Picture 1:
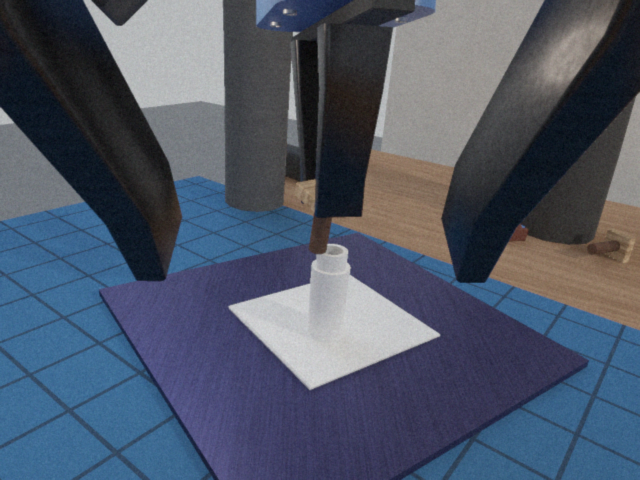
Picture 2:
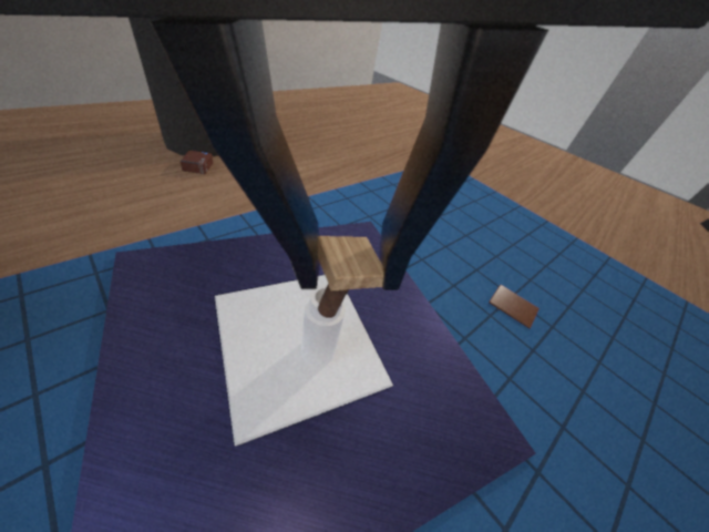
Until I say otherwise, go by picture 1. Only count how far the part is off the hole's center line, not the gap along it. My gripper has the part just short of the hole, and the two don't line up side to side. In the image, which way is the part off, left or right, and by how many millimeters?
Left, 7.2 mm
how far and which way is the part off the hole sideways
7.2 mm left
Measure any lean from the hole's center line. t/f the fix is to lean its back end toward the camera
false
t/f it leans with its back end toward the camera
true
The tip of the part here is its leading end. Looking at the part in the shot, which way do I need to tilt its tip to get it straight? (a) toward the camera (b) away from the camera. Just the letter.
a
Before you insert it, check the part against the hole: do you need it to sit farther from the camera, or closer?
Farther
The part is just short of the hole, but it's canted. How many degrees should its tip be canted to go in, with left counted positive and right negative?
-3.8°
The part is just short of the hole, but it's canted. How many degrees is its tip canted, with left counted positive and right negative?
+3.8°
